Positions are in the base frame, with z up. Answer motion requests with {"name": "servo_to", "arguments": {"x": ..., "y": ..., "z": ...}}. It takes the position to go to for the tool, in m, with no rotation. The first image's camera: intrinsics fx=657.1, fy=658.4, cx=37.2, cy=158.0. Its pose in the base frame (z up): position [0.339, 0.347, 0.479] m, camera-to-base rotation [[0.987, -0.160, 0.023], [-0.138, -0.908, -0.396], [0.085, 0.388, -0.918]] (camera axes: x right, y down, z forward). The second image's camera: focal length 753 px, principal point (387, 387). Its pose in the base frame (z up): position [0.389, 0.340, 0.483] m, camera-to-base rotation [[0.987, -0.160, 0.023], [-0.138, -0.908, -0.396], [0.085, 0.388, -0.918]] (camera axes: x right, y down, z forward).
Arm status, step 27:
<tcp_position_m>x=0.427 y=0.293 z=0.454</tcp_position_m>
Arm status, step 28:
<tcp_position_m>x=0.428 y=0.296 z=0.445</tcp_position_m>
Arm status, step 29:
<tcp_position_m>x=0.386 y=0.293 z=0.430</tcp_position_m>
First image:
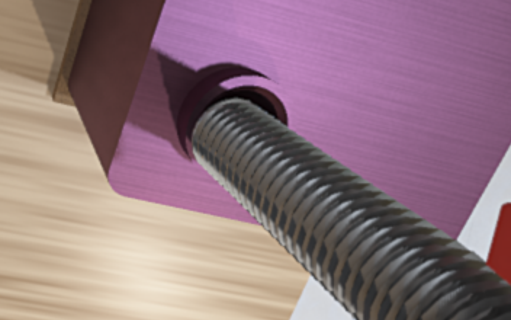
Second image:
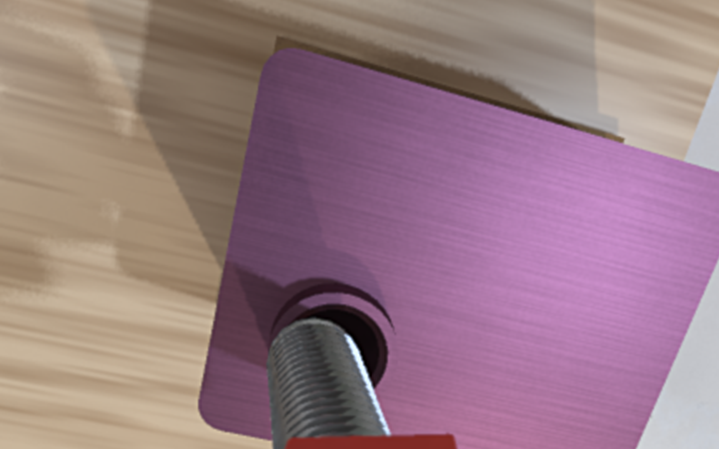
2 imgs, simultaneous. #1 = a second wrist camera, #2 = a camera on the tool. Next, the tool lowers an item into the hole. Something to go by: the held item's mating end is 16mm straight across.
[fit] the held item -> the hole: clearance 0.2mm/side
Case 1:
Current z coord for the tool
0.430 m

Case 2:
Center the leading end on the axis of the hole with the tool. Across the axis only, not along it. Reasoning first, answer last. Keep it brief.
Now at x=0.386 y=0.293 z=0.430
Move by x=0.004 y=-0.001 z=0.000
x: 0.386 + 0.004 = 0.390
y: 0.293 - 0.001 = 0.292
z: 0.430 + 0.000 = 0.430
Final answer: {"name": "servo_to", "arguments": {"x": 0.390, "y": 0.292, "z": 0.430}}

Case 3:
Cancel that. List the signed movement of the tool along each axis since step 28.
x=-0.042 y=-0.003 z=-0.015
